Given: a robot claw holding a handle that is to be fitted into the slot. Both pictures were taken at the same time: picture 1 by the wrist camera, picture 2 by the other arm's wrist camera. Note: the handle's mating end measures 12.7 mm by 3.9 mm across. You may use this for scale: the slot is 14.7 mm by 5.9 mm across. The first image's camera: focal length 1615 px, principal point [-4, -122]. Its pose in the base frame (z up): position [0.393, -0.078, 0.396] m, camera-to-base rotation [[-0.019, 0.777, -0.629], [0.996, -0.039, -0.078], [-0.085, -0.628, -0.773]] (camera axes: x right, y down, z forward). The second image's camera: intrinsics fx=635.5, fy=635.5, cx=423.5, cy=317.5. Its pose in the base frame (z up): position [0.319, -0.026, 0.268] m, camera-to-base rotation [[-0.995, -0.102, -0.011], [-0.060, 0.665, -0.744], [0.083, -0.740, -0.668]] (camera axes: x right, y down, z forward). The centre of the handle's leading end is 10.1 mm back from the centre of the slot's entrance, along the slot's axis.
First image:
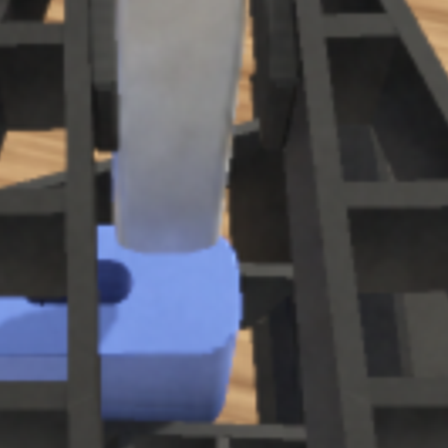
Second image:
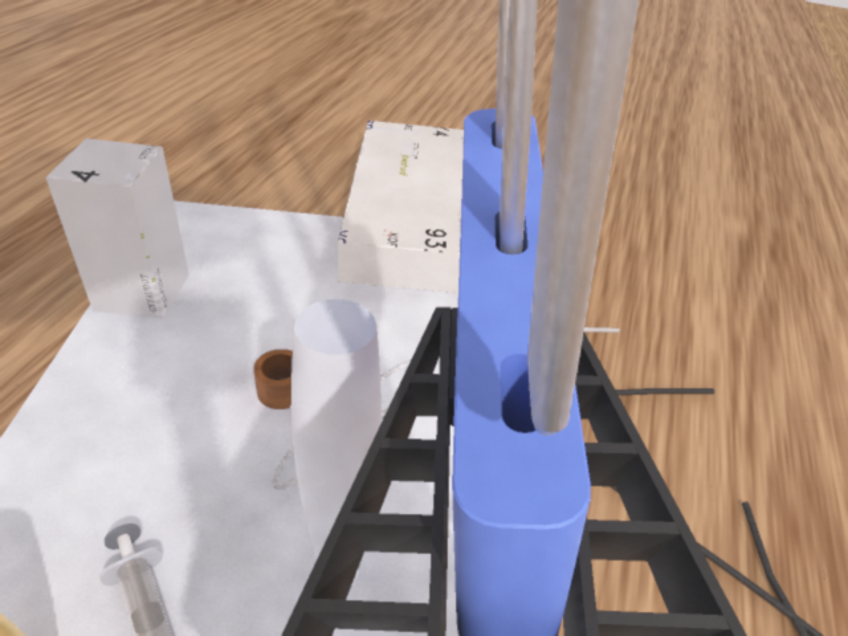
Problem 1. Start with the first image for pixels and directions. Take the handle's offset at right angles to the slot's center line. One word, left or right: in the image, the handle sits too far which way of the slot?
right
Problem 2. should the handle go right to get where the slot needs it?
no
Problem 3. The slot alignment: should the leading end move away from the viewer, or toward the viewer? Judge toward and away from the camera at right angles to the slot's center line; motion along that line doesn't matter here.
toward
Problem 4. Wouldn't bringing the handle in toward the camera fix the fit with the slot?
Yes
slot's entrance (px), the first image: [75, 282]
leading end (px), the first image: [166, 244]
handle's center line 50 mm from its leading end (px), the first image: [174, 74]
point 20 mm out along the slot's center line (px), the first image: [69, 230]
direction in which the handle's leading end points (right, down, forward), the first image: [0.07, 0.52, 0.85]
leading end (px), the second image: [544, 409]
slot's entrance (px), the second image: [521, 390]
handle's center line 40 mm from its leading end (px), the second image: [586, 61]
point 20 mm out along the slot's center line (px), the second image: [531, 280]
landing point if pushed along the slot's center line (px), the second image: [537, 460]
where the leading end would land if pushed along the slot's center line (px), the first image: [165, 270]
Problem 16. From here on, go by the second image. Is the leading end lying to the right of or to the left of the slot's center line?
right
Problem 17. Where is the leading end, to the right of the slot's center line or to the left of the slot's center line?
right
